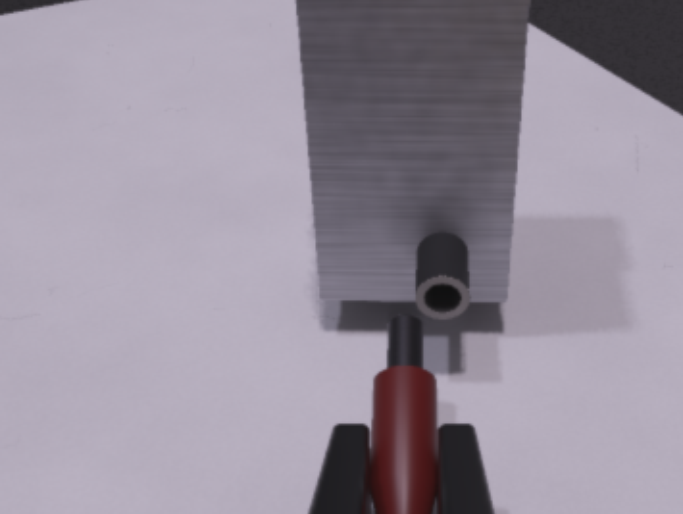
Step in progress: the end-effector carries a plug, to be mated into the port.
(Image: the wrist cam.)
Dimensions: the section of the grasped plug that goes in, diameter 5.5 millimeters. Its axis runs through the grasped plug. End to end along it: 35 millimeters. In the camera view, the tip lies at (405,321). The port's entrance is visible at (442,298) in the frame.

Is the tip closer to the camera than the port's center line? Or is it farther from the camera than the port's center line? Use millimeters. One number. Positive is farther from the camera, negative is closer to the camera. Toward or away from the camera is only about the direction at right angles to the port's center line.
0.7

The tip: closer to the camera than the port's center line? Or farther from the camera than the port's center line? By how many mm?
Farther, 0.7 mm

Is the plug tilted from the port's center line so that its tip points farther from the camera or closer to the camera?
Closer

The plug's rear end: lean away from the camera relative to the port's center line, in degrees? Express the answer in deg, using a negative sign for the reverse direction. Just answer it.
15

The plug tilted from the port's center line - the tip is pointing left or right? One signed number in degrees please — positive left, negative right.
1

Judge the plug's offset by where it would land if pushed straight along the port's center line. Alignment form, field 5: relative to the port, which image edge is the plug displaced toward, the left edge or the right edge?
Left edge

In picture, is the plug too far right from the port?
No

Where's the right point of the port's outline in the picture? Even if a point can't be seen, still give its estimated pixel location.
(461,298)

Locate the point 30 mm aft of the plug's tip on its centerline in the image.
(403,502)

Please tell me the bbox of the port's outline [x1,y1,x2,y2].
[423, 283, 461, 312]

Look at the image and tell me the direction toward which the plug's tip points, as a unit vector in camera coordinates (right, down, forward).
[0.00, -0.81, 0.58]

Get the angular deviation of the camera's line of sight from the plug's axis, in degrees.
55°

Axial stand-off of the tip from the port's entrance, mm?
5.1 mm

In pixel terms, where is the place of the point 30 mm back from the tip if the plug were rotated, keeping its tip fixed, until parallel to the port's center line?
(399,469)

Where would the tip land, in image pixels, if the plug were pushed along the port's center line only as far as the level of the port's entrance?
(406,300)
